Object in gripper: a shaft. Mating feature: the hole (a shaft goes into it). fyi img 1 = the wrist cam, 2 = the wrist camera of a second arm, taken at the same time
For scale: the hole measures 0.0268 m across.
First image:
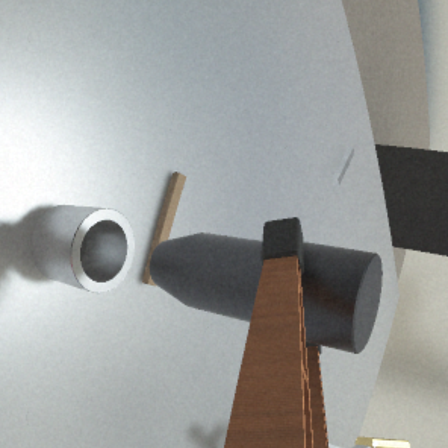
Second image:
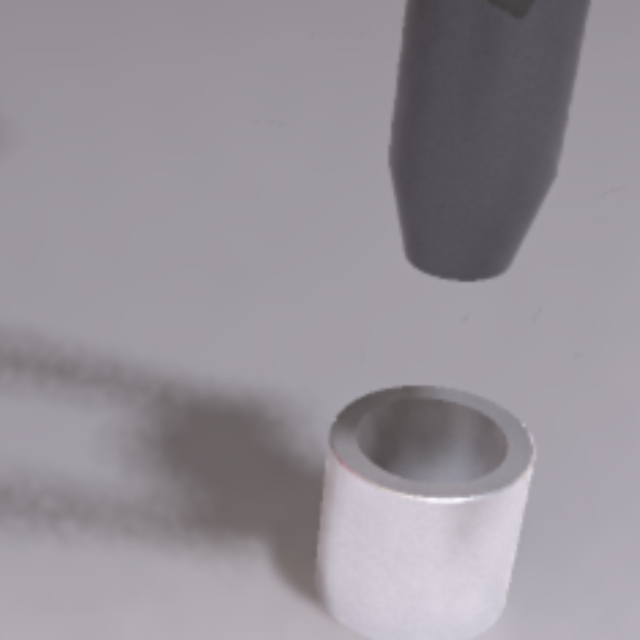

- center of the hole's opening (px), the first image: [104, 251]
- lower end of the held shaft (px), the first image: [165, 263]
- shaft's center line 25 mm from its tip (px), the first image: [220, 274]
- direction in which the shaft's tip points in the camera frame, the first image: [-0.90, -0.19, 0.38]
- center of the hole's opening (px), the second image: [431, 439]
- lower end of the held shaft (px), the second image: [458, 255]
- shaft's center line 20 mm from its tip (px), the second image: [476, 136]
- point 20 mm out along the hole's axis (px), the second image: [446, 340]
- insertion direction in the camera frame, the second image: [0.00, 0.75, 0.67]
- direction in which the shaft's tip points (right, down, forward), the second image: [0.00, 0.75, 0.66]
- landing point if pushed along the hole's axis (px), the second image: [430, 439]
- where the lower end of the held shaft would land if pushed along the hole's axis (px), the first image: [104, 251]
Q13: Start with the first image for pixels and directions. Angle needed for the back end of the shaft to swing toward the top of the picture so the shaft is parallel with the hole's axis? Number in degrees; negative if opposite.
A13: 0
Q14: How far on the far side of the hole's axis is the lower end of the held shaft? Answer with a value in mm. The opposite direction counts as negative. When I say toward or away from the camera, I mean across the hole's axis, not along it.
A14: -0.1
